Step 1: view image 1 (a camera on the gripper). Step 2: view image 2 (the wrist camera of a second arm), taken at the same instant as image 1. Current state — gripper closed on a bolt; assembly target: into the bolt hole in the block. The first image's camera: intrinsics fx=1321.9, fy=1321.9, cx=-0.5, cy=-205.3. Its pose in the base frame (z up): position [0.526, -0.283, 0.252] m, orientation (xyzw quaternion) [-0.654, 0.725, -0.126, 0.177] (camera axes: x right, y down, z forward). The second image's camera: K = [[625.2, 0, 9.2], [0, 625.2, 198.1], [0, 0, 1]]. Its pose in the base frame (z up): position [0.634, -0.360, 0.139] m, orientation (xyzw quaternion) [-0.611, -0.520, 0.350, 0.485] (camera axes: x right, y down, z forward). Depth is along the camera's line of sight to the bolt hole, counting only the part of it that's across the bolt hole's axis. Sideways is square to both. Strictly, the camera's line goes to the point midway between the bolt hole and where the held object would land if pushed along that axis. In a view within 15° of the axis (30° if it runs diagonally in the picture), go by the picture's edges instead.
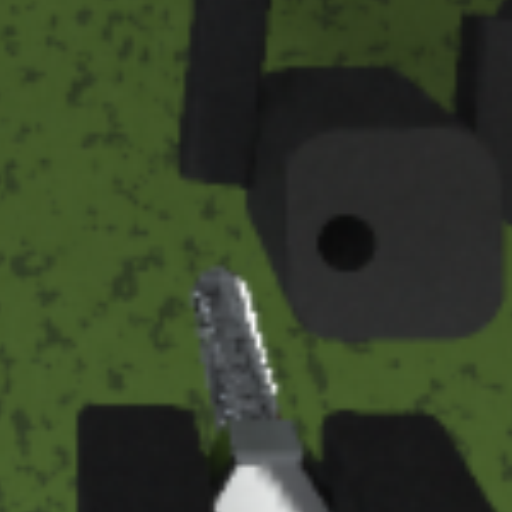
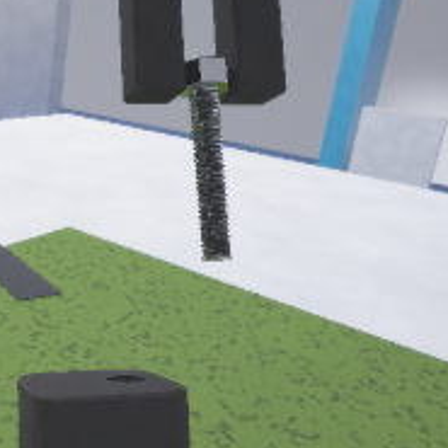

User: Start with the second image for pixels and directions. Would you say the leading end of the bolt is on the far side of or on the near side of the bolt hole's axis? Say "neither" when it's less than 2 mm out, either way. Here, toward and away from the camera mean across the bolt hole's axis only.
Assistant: Far side
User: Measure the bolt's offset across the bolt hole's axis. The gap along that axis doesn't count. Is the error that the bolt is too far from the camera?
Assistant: Yes
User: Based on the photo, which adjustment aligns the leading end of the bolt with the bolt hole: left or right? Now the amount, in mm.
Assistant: Left, 17.6 mm
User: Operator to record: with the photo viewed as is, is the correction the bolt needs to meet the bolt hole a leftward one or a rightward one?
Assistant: Leftward
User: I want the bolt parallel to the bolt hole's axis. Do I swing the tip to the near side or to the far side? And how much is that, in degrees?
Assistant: Far side, 4°
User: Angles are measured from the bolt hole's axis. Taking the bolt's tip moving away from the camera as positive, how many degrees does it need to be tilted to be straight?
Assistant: 4°
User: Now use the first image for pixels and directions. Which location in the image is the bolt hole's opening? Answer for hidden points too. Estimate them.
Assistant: (346, 243)
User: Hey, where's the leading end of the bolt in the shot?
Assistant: (218, 293)
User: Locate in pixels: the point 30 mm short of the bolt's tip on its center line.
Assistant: (254, 446)
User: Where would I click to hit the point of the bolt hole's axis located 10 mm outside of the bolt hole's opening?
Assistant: (364, 271)
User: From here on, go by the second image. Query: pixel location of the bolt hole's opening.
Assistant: (125, 378)
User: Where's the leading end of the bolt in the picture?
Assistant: (217, 260)
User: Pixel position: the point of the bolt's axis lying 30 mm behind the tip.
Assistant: (204, 109)
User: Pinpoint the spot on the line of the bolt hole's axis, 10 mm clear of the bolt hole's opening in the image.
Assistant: (123, 323)
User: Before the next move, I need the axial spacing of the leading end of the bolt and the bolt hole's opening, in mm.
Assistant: 21.5 mm
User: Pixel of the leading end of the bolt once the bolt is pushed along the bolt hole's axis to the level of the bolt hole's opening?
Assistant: (224, 376)
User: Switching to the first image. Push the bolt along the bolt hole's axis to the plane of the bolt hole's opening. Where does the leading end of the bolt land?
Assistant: (198, 229)
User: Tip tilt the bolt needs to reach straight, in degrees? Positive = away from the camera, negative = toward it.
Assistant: +3°
